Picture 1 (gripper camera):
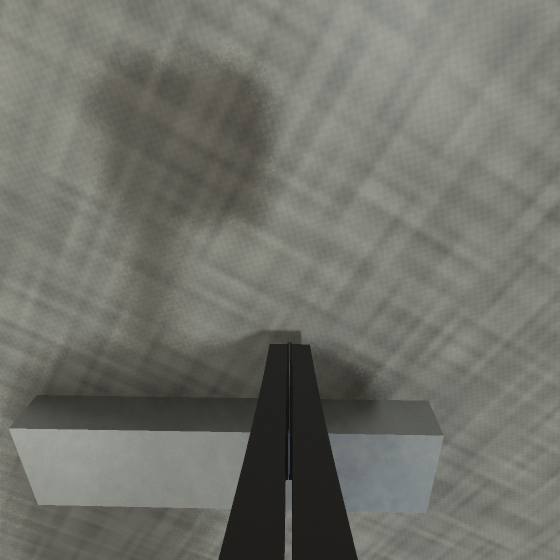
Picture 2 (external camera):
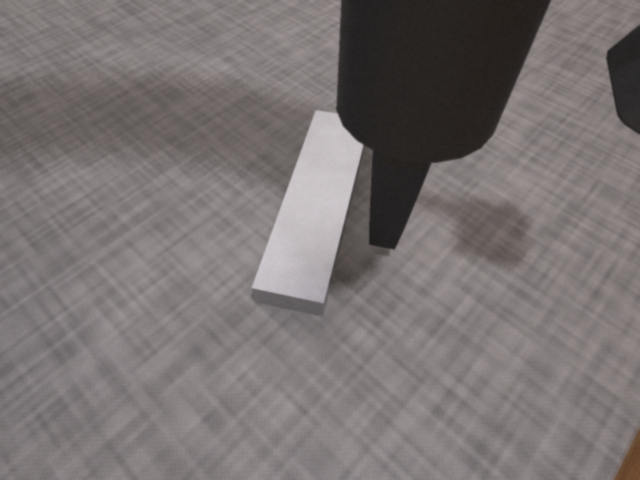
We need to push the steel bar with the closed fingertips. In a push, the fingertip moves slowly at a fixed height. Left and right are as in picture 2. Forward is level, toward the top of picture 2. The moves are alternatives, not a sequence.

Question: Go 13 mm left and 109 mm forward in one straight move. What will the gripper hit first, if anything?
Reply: The steel bar

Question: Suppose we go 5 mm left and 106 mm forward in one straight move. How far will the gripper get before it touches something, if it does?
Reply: About 58 mm

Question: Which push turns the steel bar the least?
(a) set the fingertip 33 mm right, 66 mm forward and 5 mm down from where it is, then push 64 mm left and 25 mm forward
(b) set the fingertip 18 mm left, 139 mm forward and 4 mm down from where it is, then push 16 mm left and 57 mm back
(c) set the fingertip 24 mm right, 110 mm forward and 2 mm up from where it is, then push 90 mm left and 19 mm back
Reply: (b)
